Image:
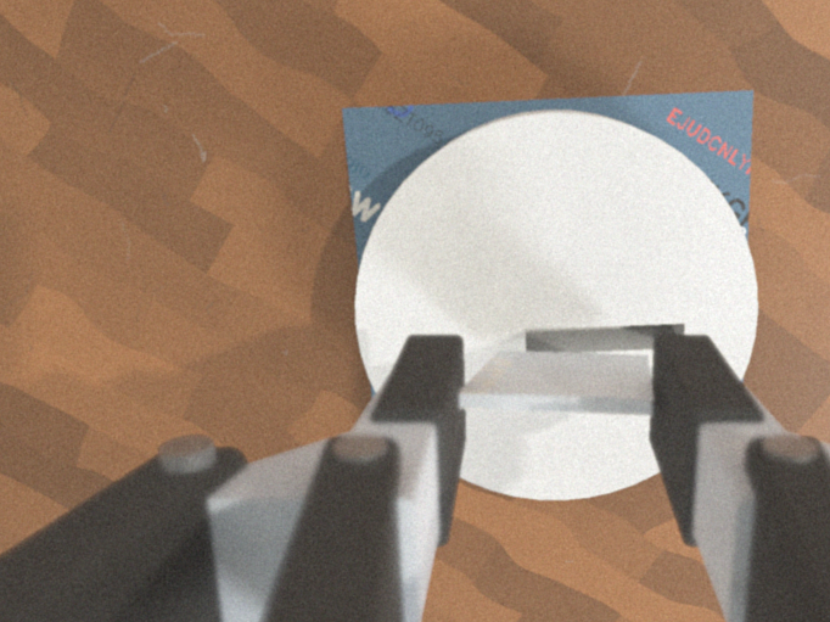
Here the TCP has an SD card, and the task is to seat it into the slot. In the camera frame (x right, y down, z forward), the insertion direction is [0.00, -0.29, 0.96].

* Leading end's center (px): (572, 358)
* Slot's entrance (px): (604, 339)
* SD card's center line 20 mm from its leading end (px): (562, 384)
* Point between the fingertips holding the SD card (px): (557, 389)
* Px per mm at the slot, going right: 6.1
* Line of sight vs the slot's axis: 18.4°
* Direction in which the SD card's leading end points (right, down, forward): [0.13, -0.13, 0.98]
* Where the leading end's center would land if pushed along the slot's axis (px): (571, 350)
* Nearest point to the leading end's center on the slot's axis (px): (607, 346)
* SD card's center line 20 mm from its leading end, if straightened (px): (580, 406)
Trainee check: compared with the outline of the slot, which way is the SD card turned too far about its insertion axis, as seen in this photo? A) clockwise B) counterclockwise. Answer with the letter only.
A
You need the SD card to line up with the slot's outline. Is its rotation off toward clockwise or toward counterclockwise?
It's off toward clockwise.
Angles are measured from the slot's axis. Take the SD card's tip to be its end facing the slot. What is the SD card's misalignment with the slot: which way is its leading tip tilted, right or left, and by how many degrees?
Right, 4.9 degrees
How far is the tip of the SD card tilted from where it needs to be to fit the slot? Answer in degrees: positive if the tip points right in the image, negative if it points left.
+4.9°
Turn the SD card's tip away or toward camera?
toward
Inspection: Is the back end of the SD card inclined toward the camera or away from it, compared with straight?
The back end is inclined 10.5° toward the camera.
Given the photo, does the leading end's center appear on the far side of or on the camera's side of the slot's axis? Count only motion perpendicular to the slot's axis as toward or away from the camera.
Far side
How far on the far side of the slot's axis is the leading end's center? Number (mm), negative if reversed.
+1
